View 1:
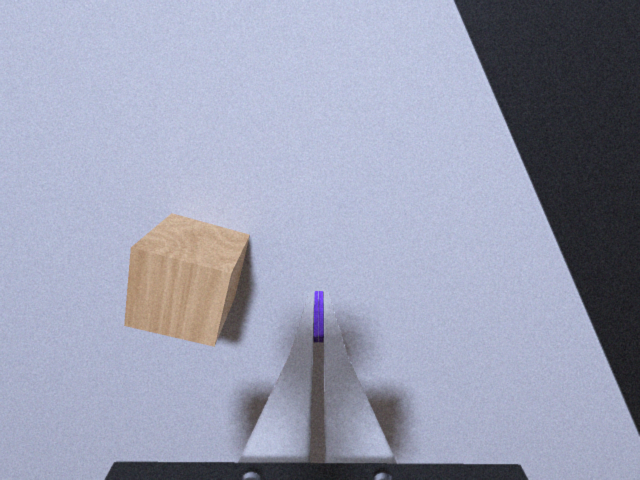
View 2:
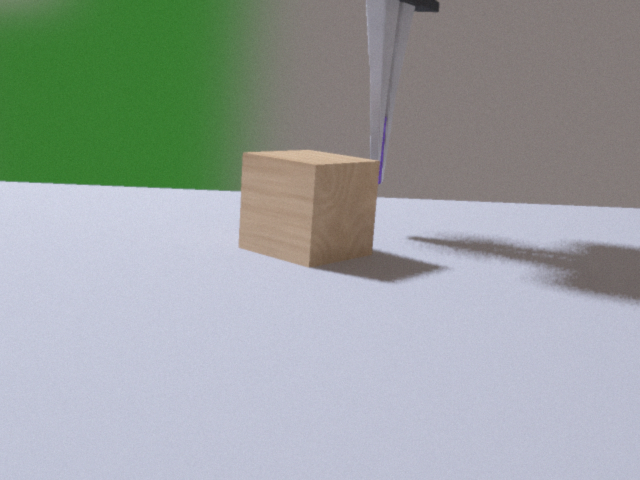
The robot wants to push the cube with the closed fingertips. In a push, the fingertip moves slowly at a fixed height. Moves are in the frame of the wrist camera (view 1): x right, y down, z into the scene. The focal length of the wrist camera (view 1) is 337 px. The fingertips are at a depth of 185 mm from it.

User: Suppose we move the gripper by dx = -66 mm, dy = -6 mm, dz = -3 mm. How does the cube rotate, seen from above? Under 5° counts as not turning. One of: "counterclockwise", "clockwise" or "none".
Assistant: none

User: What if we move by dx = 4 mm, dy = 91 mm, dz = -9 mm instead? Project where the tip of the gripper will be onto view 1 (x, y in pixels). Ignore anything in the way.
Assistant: (325, 469)

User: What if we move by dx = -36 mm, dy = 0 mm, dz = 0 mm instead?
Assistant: (254, 293)

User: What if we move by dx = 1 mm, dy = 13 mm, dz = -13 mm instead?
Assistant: (320, 323)

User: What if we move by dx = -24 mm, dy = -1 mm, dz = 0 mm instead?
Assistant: (275, 292)

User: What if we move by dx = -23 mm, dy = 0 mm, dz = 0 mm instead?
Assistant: (276, 292)
